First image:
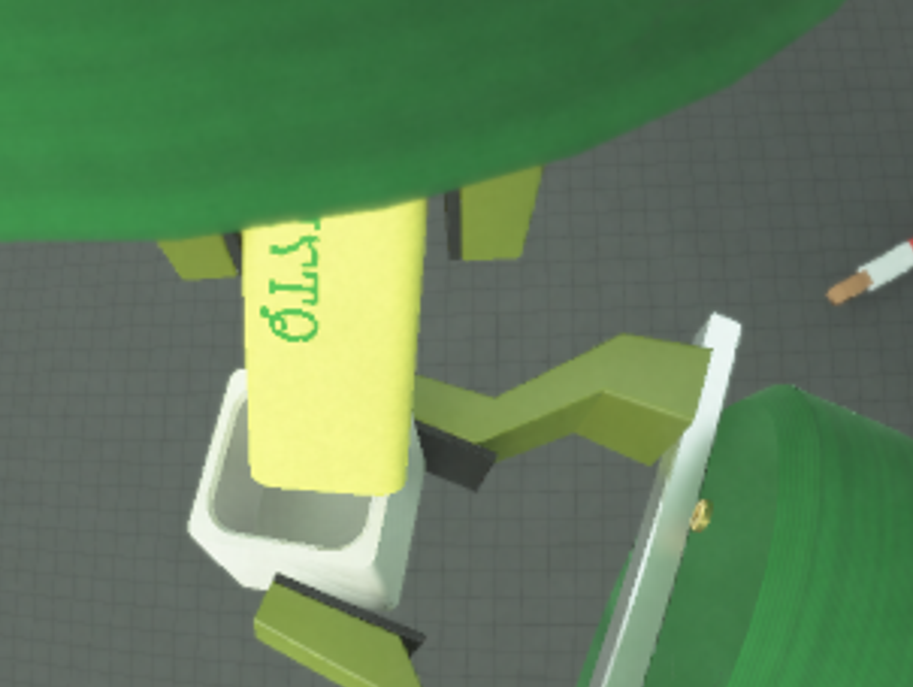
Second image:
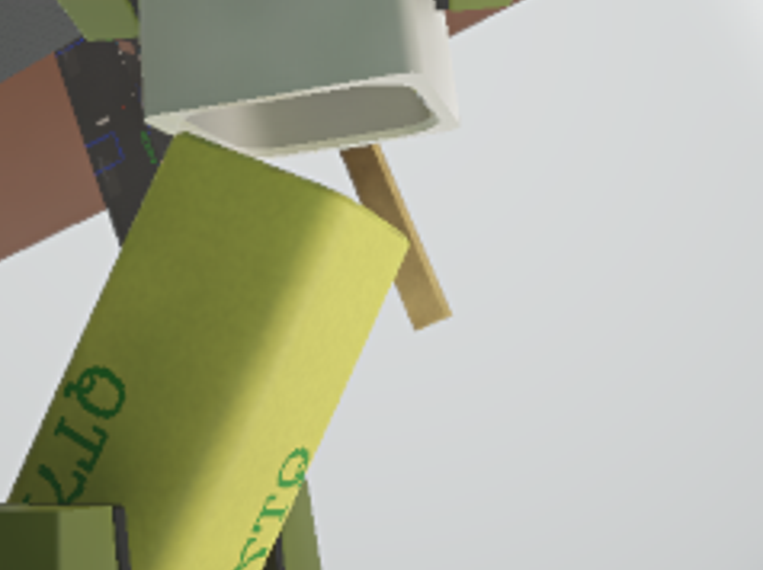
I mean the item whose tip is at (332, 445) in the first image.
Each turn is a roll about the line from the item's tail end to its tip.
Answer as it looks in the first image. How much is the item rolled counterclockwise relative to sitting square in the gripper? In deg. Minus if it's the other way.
-3
